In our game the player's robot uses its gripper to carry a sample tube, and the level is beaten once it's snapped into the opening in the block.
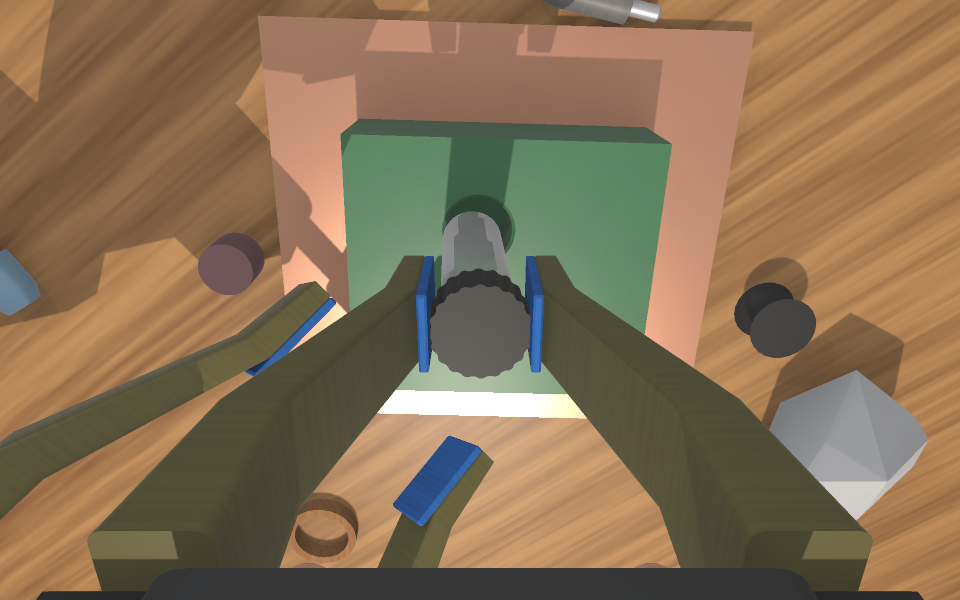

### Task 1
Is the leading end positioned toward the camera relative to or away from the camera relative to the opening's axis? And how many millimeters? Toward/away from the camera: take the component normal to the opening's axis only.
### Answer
Away, 0.7 mm
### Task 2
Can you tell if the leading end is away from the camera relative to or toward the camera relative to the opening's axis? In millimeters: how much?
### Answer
Away, 0.7 mm
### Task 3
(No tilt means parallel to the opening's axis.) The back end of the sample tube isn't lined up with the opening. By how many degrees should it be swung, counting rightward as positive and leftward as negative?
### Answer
-2°
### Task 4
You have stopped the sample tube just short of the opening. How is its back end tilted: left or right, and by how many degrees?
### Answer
Right, 2°
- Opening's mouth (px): [478, 230]
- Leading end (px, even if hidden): [471, 238]
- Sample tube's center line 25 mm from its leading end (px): [474, 265]
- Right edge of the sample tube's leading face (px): [497, 239]
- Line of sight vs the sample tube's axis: 18 degrees
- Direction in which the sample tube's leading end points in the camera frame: [-0.04, -0.39, 0.92]
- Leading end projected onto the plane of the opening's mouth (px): [472, 232]
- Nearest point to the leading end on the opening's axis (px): [478, 236]
